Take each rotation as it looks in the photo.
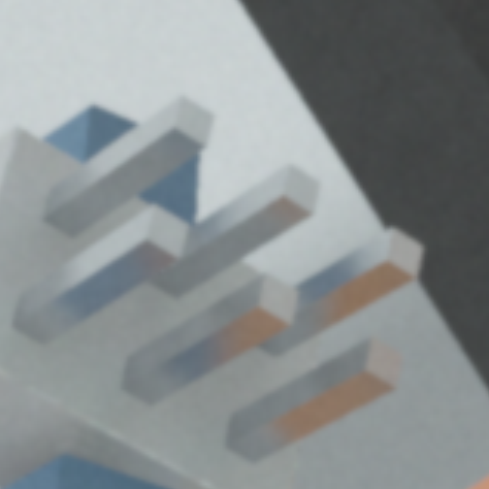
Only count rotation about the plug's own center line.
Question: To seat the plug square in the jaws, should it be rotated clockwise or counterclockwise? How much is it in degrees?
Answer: counterclockwise, 10°
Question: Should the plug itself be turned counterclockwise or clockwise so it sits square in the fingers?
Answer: counterclockwise
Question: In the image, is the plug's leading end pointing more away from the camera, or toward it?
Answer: toward
